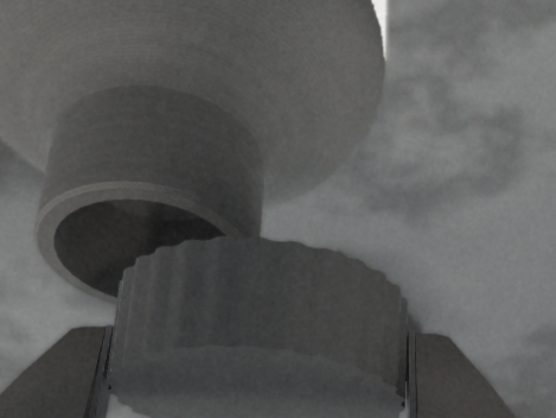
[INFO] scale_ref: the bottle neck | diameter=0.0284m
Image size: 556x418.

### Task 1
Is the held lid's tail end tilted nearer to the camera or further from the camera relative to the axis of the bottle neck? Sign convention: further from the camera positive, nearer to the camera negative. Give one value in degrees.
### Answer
8.0

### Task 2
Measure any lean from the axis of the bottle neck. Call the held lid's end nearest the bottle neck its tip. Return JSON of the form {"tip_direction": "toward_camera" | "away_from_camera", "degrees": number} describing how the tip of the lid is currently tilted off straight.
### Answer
{"tip_direction": "toward_camera", "degrees": 8.0}

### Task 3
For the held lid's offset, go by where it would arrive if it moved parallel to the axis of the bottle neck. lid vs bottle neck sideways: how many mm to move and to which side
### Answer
15 mm, left

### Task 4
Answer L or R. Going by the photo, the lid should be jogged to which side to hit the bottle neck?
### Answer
L

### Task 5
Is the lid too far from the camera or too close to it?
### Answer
Too close to the camera, by 8 mm.

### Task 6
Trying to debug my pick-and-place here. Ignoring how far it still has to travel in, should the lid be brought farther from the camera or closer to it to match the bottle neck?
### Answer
Farther

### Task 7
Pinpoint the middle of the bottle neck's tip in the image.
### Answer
(147, 256)

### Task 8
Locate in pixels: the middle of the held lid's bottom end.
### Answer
(265, 305)

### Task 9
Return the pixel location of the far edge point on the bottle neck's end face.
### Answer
(147, 311)

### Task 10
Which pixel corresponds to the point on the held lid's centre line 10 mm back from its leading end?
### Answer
(258, 384)

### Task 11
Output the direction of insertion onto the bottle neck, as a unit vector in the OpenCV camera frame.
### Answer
[0.02, -0.90, 0.44]

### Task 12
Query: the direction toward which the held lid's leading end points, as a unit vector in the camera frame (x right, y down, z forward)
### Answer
[0.05, -0.95, 0.32]

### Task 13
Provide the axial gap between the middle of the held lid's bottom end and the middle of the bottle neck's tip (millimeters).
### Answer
10

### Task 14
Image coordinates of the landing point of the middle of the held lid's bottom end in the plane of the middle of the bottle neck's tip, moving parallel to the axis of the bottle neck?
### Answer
(270, 236)

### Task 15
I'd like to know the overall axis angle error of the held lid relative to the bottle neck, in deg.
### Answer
8.0
